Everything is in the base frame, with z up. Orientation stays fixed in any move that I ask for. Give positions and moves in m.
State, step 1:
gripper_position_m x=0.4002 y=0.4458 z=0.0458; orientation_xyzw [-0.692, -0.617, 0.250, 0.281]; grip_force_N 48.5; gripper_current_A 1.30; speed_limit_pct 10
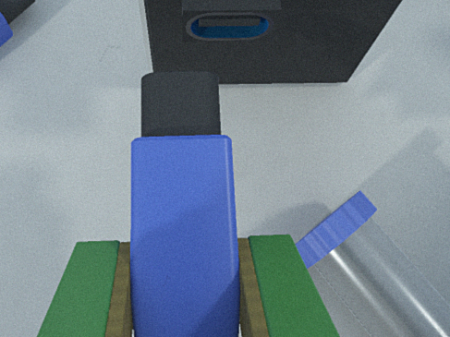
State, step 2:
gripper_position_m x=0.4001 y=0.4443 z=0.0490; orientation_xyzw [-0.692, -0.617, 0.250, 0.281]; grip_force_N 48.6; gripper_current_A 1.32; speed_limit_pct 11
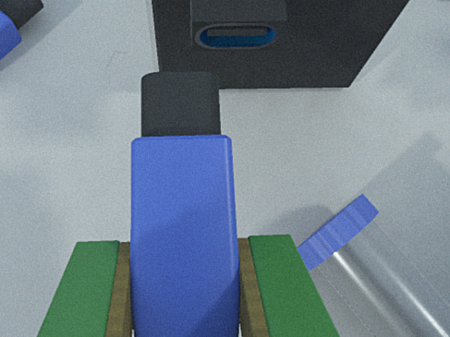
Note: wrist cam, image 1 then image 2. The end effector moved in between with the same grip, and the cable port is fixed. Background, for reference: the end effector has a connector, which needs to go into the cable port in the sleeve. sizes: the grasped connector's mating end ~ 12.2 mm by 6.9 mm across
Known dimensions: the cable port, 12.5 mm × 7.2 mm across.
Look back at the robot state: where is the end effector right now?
x=0.4001 y=0.4443 z=0.0490

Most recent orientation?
[-0.692, -0.617, 0.250, 0.281]

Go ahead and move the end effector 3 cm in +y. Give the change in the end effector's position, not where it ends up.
x=0.0000 y=0.0300 z=0.0000
